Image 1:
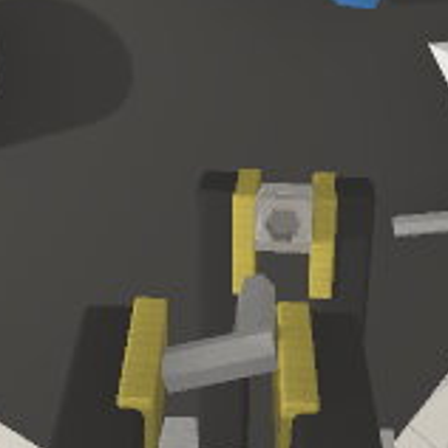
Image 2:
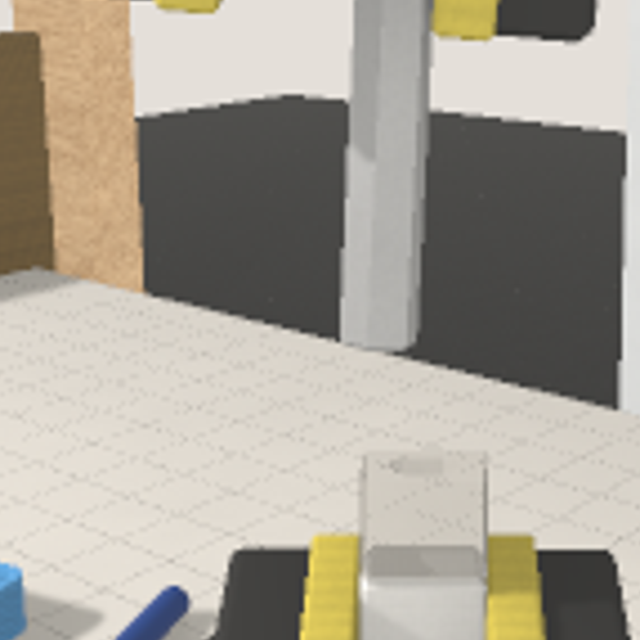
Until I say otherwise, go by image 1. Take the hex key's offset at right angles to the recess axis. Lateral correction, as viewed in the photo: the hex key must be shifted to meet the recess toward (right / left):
Right

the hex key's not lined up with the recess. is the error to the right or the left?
to the left

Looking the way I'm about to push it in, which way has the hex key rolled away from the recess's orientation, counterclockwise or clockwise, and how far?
Counterclockwise, 15°.

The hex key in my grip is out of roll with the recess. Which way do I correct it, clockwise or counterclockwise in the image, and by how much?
Clockwise, by 15°.

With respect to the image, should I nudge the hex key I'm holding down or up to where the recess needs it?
up

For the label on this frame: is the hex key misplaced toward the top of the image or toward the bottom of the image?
Bottom

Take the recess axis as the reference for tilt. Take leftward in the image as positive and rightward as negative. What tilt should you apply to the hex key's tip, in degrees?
-3°

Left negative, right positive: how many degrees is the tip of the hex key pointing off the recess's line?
-3°
